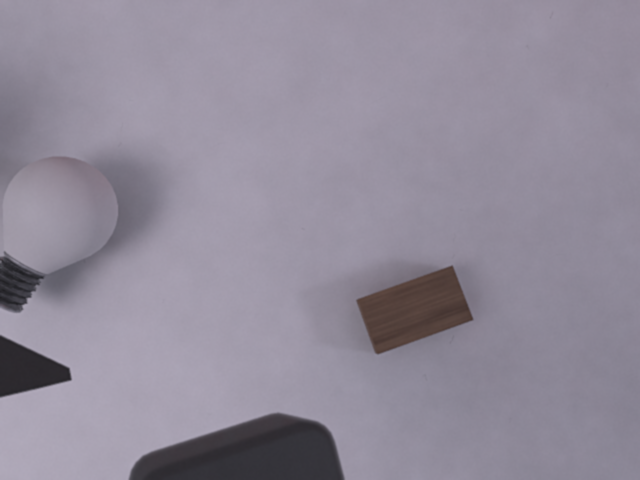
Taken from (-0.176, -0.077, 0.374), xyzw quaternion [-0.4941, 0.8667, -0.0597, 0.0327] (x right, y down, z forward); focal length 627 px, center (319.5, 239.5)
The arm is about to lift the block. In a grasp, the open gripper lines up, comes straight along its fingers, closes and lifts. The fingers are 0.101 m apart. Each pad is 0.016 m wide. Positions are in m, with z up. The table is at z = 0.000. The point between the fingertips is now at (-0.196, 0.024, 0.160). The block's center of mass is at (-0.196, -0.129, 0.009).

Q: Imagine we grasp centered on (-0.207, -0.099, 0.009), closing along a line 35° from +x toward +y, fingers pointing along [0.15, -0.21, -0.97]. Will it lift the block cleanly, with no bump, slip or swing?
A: No
